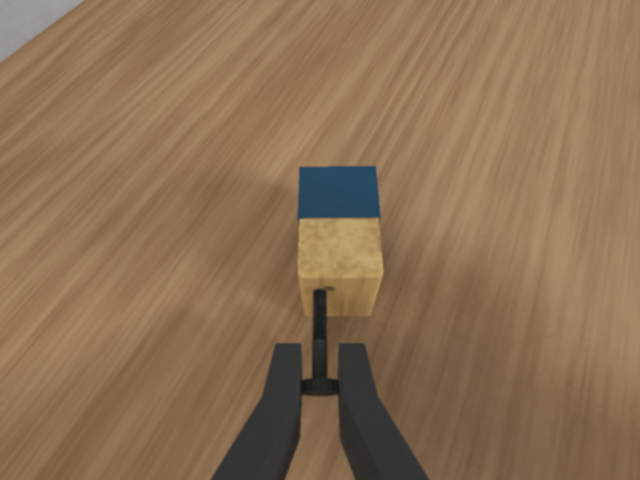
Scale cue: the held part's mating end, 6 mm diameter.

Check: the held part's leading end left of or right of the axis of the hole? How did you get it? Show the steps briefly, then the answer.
Tip at [319, 291], hole at [327, 289]
Gap along the axis ≈ 1.8 mm
Pushed straight in, it lands at [319, 287]
Its miss has a component of 7.5 px left
Scale that way ≈ 2.42 px/mm
Offset = 7.5 / 2.42 = 3.1 mm
Answer: left

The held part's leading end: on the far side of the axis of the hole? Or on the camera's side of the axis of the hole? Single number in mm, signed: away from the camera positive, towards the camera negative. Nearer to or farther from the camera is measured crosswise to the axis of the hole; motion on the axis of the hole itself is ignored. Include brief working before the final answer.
Tip at [319, 291], hole at [327, 289]
Gap along the axis ≈ 1.8 mm
Pushed straight in, it lands at [319, 287]
Its miss has a component of 2.6 px towards the camera
Scale that way ≈ 0.94 px/mm
Offset = 2.6 / 0.94 = 2.8 mm
Answer: -2.8
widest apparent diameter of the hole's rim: 16 px
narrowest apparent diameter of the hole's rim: 6 px
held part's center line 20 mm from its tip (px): [319, 339]
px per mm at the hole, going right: 2.4
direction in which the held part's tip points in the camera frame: [0.00, -0.87, 0.49]
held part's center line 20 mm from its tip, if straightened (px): [319, 339]
